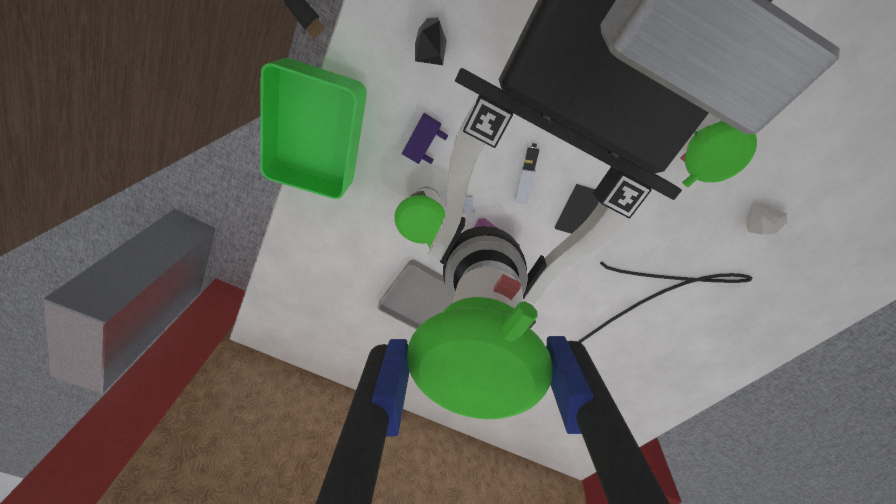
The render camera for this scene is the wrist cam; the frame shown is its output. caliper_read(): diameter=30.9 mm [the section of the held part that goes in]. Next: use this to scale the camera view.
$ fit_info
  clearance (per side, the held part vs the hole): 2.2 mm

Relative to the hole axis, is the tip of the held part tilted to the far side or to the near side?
Near side

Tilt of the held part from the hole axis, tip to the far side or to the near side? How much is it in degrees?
11° to the near side

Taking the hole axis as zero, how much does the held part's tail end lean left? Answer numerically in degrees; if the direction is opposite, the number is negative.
12

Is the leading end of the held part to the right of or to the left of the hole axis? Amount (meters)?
0.0020 m right

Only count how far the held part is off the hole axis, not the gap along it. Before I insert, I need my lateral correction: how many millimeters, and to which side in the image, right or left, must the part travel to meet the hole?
2.0 mm, left

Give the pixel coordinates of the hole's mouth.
x=486, y=280

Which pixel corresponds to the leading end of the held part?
x=490, y=284

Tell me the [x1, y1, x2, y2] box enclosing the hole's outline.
[453, 249, 519, 309]

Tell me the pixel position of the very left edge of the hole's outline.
x=453, y=286

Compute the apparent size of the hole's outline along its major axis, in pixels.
66

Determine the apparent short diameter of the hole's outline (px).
60

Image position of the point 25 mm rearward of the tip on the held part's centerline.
x=485, y=316

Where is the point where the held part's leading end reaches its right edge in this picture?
x=519, y=282

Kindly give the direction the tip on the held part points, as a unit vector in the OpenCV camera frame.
[0.18, -0.54, 0.82]

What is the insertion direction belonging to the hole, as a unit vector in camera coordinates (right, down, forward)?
[0.01, -0.34, 0.94]

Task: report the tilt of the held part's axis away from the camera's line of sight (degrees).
37

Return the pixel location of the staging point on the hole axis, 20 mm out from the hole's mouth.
x=489, y=297

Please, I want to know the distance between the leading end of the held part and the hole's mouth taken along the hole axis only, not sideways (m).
0.0068

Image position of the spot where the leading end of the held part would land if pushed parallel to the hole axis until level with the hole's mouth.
x=489, y=278

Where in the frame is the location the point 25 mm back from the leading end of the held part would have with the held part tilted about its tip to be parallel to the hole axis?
x=495, y=307
